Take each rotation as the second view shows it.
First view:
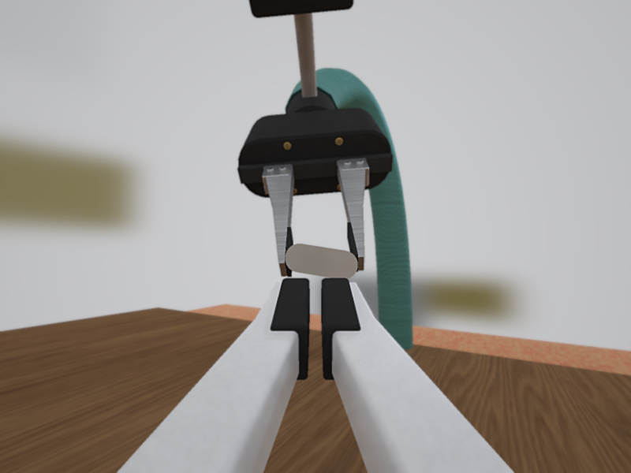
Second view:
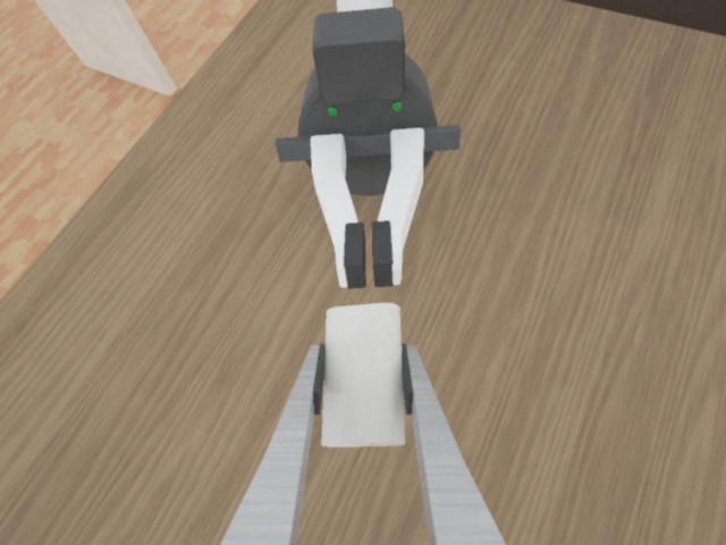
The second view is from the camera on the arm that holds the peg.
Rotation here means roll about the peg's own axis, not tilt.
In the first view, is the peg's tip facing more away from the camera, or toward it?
Toward
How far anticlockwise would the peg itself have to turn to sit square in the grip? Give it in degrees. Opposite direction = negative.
-13.4
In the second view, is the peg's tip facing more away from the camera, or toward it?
Away
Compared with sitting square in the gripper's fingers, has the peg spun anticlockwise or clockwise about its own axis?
Anticlockwise
